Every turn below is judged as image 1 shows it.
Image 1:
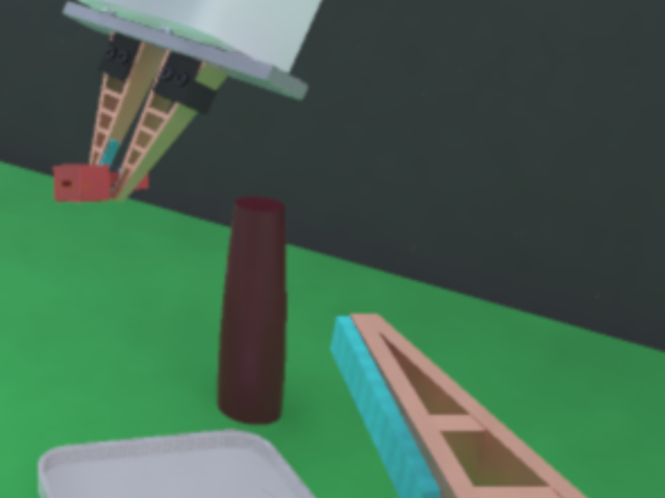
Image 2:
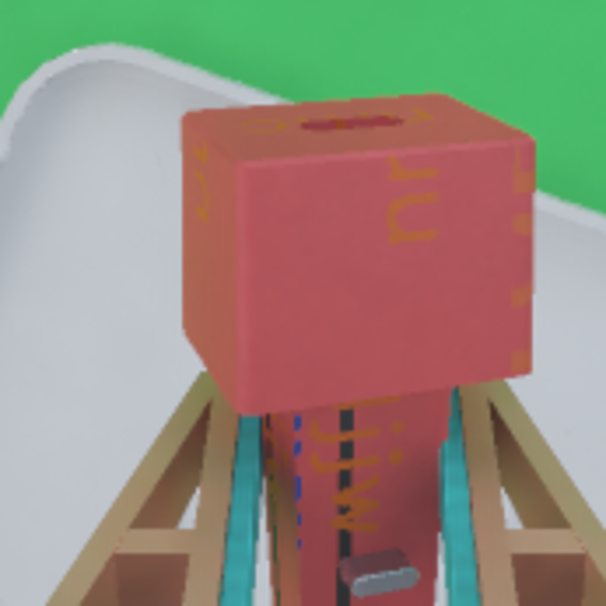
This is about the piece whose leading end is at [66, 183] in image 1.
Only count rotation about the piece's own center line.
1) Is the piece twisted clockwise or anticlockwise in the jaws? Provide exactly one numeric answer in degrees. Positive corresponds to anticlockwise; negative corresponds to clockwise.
20
